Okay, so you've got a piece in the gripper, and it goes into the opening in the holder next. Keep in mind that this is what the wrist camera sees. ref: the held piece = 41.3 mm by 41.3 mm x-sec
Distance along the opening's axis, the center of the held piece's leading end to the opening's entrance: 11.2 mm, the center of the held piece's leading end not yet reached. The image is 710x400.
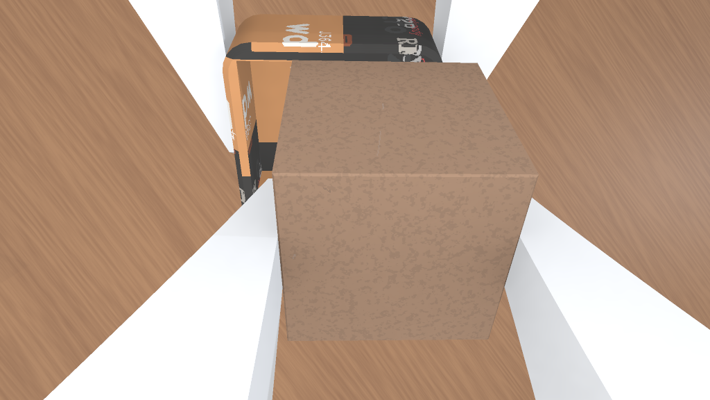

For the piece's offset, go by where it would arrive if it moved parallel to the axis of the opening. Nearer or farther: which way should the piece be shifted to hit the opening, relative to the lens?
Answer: Farther
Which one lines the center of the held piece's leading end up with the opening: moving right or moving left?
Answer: Left
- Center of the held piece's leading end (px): (380, 141)
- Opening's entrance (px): (329, 141)
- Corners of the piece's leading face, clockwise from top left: (292, 59), (477, 62), (450, 206), (300, 205)
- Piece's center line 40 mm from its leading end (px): (394, 253)
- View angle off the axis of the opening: 31.2 deg
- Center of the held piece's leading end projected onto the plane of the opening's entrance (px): (377, 119)
